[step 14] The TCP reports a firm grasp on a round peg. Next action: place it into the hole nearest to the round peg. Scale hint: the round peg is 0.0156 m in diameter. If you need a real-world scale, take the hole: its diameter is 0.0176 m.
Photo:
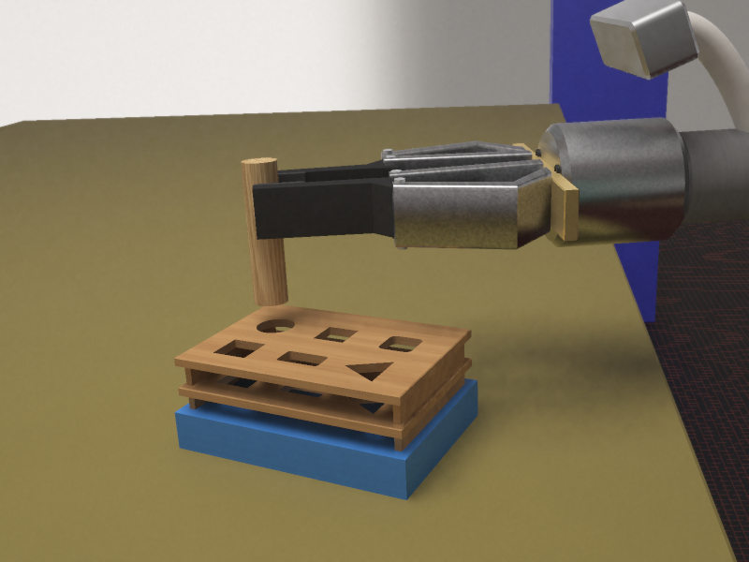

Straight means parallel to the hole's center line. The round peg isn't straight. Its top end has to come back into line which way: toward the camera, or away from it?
toward
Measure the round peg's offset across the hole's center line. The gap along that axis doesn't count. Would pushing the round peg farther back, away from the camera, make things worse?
Yes
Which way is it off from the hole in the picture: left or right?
Left
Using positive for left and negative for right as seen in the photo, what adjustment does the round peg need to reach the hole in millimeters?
-0.9 mm
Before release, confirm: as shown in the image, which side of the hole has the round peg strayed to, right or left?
Left
